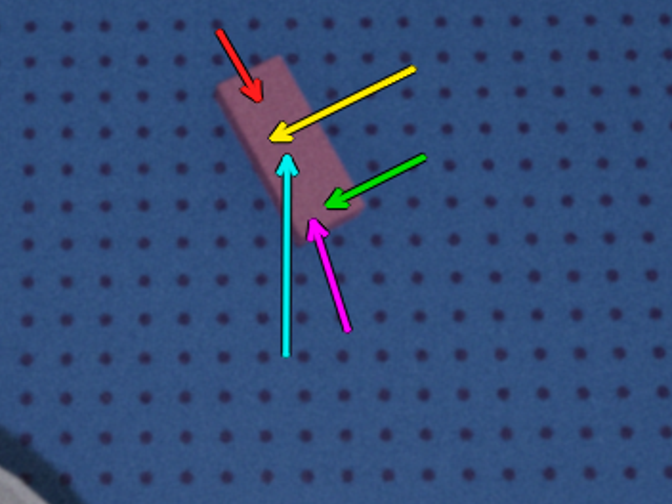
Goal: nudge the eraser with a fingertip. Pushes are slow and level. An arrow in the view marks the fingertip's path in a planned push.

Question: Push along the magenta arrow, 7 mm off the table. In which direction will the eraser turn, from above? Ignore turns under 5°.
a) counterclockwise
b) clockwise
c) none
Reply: c
